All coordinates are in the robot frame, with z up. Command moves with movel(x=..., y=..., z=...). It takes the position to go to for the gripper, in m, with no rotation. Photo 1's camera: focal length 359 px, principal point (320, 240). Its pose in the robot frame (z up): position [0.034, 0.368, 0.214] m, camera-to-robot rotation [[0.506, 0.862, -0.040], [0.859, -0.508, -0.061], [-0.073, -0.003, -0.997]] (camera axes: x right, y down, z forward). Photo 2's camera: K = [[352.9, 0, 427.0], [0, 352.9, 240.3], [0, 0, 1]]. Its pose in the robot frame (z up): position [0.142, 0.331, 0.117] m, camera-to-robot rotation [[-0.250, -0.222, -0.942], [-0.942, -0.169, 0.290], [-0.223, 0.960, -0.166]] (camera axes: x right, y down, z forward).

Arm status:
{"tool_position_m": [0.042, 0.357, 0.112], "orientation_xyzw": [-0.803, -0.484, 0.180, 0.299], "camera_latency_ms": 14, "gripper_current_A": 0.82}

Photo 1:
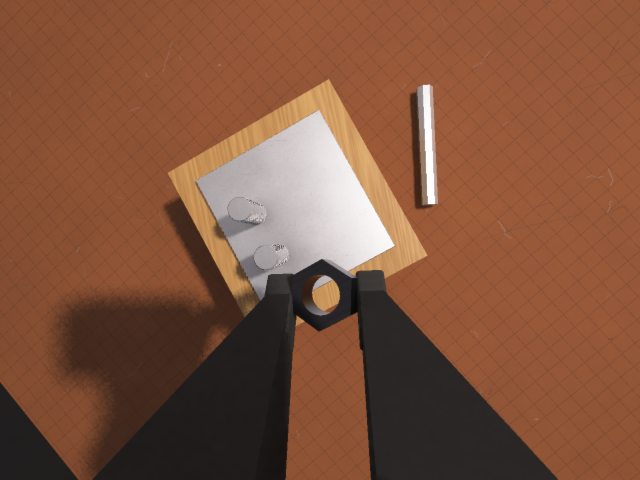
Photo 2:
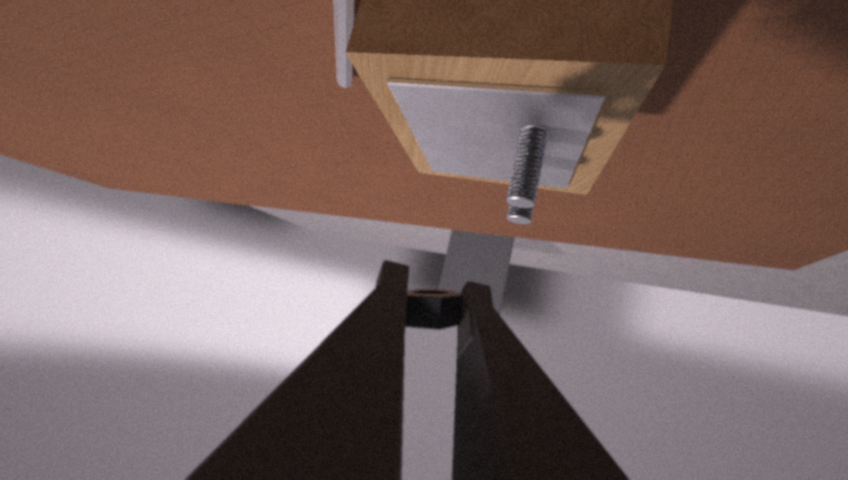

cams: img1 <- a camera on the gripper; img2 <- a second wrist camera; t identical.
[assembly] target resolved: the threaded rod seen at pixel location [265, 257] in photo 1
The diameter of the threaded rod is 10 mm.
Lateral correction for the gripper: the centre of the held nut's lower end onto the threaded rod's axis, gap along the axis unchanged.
movel(x=0.022, y=0.339, z=0.112)
